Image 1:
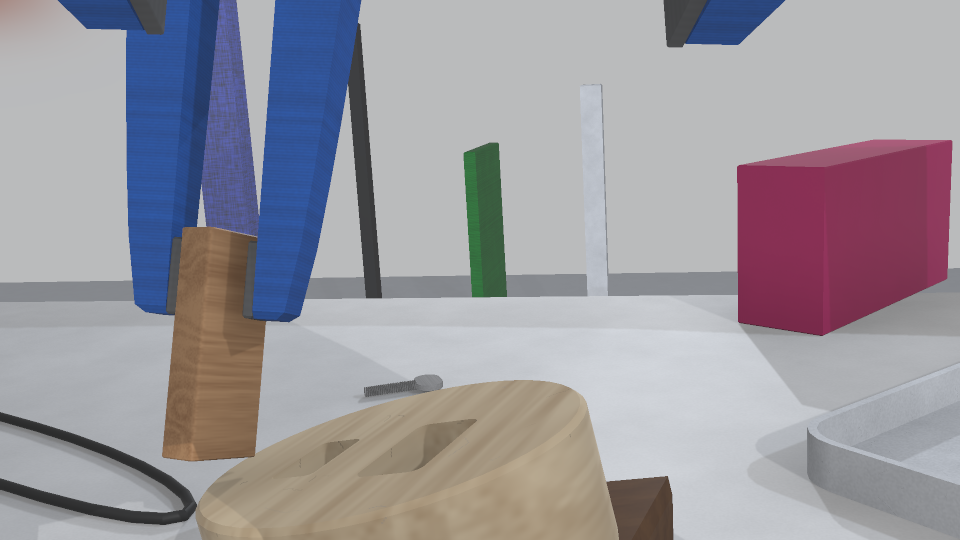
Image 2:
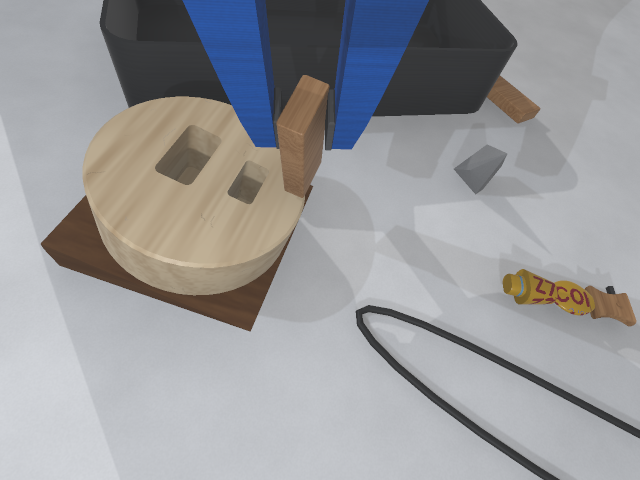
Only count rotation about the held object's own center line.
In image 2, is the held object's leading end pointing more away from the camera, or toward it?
Away

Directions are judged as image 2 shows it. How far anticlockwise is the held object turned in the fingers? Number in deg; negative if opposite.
-24.3

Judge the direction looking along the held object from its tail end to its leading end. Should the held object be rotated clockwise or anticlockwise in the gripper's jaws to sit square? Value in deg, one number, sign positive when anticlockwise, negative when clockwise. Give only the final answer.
24.3

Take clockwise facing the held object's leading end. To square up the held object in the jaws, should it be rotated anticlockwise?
No

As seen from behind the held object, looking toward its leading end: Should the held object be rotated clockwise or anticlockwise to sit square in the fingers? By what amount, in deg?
Anticlockwise, 24.3°
